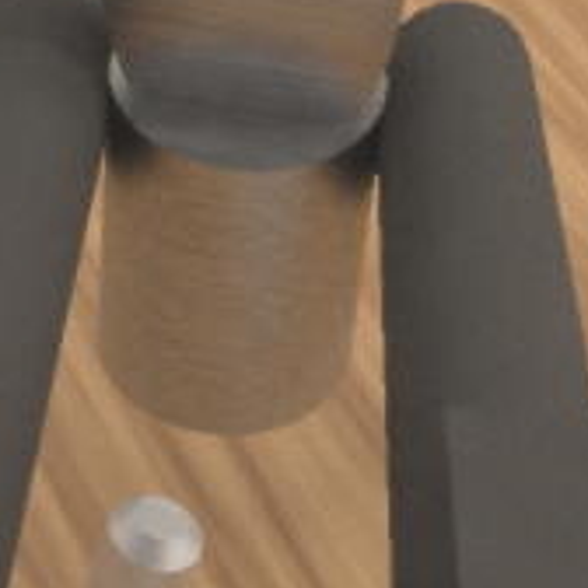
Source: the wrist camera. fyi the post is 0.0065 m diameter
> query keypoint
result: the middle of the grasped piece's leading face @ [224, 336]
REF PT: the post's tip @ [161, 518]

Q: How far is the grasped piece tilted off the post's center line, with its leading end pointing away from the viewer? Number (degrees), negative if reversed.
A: 10
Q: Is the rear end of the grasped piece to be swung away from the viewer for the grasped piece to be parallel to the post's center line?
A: Yes
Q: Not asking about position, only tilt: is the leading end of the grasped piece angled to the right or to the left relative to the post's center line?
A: Right
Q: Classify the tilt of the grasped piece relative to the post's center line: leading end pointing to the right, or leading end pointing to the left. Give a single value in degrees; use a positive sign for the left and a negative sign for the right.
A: -11
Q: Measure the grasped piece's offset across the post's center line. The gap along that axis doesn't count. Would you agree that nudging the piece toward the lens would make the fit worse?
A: No
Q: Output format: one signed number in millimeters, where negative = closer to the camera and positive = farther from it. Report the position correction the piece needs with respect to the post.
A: -2.4
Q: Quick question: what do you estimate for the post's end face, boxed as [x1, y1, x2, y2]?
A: [134, 496, 189, 541]
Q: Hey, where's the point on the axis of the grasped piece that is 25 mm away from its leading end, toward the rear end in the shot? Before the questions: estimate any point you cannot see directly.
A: [251, 43]
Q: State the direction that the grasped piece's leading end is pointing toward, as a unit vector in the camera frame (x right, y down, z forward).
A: [-0.08, 0.84, 0.53]
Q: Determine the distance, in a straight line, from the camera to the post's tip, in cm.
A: 17.9 cm
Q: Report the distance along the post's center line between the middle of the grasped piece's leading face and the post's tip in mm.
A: 13.8 mm
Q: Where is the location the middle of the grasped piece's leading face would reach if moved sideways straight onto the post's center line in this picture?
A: [222, 362]
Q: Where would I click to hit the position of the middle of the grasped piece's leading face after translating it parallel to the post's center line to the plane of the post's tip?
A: [164, 491]
